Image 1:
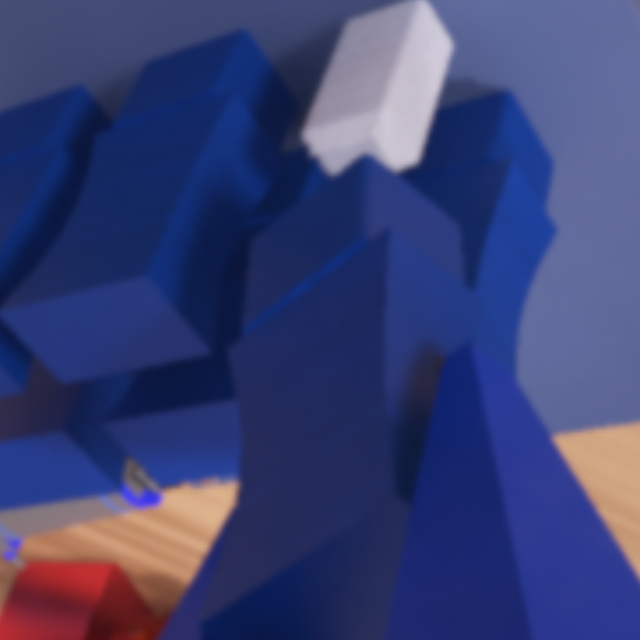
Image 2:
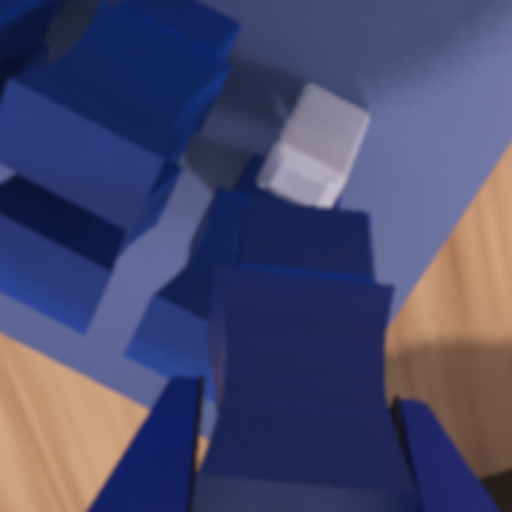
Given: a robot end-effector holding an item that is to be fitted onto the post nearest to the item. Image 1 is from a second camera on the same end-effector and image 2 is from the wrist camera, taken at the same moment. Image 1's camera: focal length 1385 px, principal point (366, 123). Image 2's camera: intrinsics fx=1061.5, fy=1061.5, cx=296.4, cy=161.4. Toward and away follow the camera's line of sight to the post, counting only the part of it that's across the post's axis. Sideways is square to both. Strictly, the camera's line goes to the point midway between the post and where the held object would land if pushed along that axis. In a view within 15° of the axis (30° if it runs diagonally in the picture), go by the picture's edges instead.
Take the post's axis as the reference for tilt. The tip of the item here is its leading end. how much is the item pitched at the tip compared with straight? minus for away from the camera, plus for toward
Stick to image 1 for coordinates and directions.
-9°

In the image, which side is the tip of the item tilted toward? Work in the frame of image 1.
Left

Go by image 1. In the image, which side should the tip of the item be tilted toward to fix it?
Right

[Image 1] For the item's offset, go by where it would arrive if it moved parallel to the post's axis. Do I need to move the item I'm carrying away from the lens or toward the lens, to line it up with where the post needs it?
I need to move it away from the lens.

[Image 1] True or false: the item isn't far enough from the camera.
True

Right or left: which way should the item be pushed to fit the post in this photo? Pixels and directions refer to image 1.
It should be pushed to the left.

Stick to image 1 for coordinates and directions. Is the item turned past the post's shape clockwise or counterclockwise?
counterclockwise

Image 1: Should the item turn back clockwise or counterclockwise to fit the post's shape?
clockwise

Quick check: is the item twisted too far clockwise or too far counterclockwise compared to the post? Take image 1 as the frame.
counterclockwise
